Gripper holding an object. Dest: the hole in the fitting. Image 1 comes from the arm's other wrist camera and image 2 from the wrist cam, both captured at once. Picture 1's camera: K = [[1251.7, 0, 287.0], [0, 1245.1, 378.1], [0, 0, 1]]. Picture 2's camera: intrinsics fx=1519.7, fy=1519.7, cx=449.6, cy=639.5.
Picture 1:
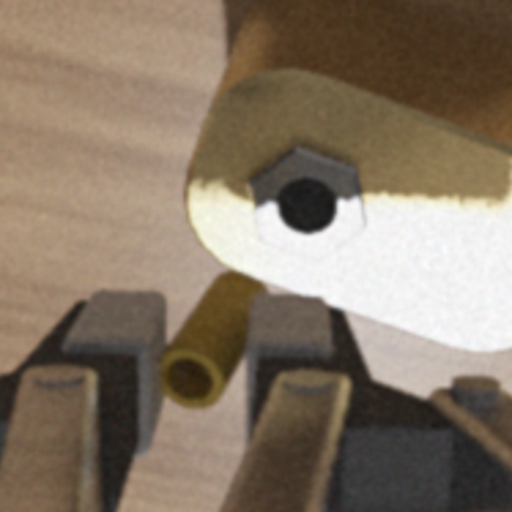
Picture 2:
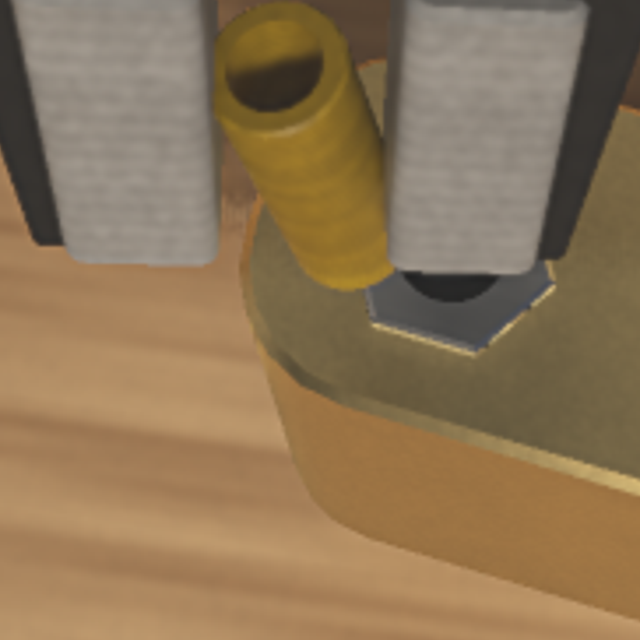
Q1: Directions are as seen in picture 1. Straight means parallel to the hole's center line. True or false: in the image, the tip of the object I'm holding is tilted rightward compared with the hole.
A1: True
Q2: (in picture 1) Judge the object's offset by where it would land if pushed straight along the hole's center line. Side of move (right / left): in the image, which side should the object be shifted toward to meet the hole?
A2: Right
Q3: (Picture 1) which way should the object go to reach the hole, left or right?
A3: right
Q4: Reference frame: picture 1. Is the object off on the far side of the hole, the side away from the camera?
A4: Yes
